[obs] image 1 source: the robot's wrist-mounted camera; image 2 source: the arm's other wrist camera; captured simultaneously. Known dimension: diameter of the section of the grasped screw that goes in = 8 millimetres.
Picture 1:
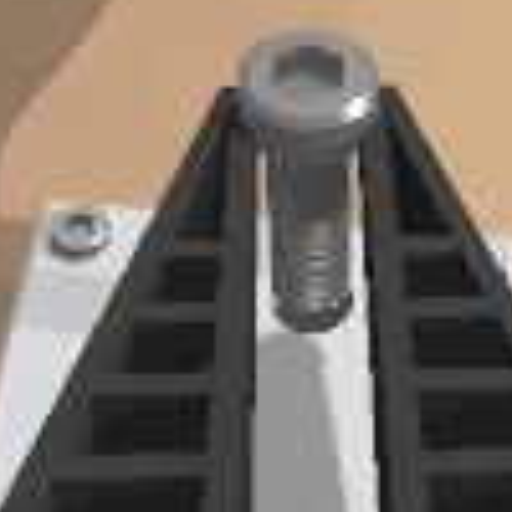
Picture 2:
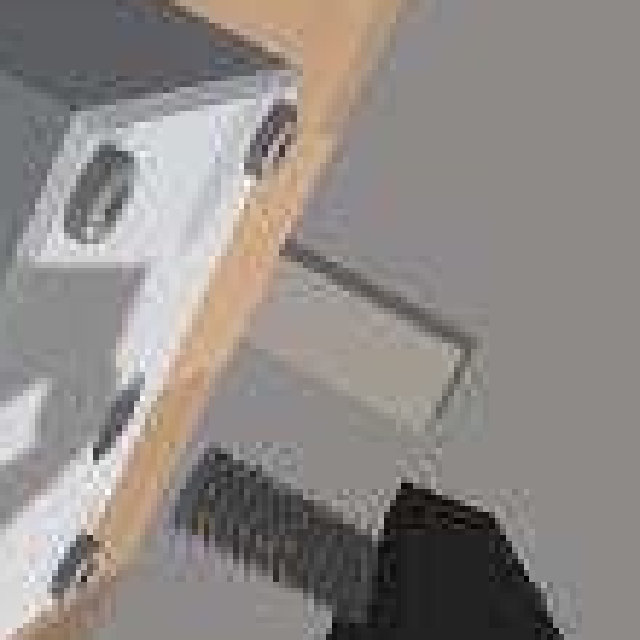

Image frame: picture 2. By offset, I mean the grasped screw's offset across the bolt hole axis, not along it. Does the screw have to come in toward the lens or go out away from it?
out
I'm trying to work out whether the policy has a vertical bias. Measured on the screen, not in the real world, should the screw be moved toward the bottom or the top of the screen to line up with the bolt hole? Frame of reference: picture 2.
Top
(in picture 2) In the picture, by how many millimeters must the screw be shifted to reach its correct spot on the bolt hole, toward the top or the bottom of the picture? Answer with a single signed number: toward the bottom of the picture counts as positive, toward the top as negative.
-2.1 mm
